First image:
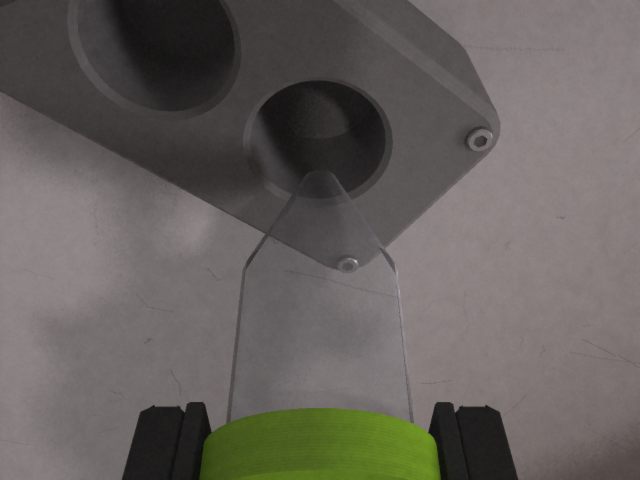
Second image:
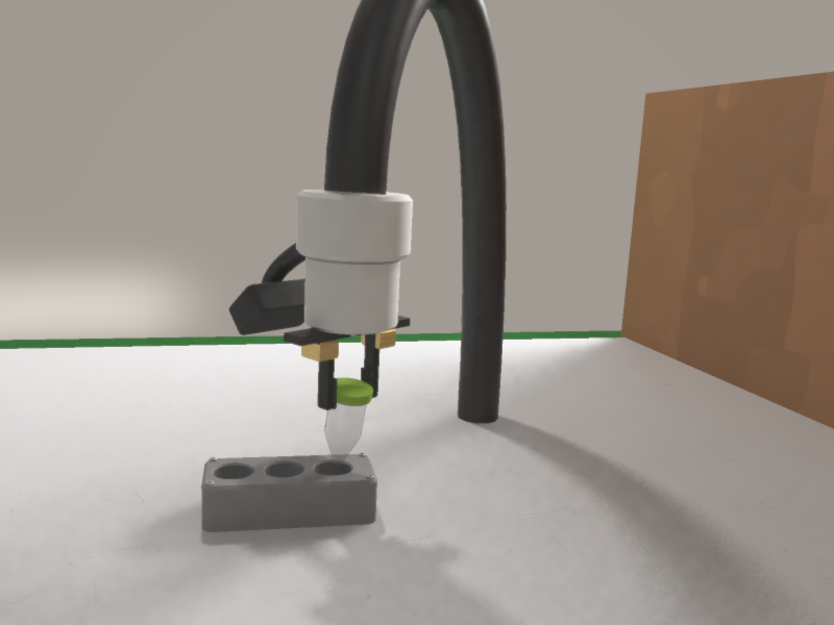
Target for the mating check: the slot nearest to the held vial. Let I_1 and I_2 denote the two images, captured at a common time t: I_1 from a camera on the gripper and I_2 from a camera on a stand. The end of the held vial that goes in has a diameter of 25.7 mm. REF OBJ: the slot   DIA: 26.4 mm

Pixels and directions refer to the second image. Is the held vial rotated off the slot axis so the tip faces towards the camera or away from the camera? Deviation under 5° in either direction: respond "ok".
away

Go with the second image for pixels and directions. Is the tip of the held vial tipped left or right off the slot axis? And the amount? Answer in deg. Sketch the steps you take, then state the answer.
Tip at (337, 462)
50 mm back along its center line: (348, 397)
If it were straight, that would be at (339, 393)
The difference has a component of 8.8 px right
At about 1.47 px/mm, that's 8.8 / 1.47 = 6.0 mm
Its rear end leans asin(6.0 / 50) = 7° that way, so its tip points left
=> 7° left

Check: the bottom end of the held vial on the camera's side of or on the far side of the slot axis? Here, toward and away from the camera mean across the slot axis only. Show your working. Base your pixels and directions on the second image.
The second image: tip at (337, 462), slot at (332, 467)
The first image: tip at (320, 181), slot at (317, 147)
Let g be the gap along the axis, d the offset away from the second image's camera, and s the offset to the right in the second image
s ≈ 3.3 mm
In the second image it looks 3.6 mm out along the axis: 0.92 g + 0.38 d = 3.6
In the first image it looks 6.5 mm out along the axis: 0.52 g - 0.63 d + 0.58 s = 6.5
Solving: g = 5.2 mm, d = -3.0 mm
=> camera's side

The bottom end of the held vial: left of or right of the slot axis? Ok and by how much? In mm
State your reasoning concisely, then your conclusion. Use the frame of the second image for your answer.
Tip at (337, 462), slot at (332, 467)
Gap along the axis ≈ 5.1 mm
Pushed straight in, it lands at (337, 469)
Its miss has a component of 4.8 px right
Scale that way ≈ 1.43 px/mm
Offset = 4.8 / 1.43 = 3.4 mm
=> 3.4 mm right
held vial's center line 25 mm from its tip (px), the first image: (320, 290)
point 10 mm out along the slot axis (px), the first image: (317, 176)
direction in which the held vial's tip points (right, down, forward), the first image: [0.00, -0.78, 0.63]
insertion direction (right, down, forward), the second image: [-0.05, 0.98, 0.19]
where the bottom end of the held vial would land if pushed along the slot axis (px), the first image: (320, 166)
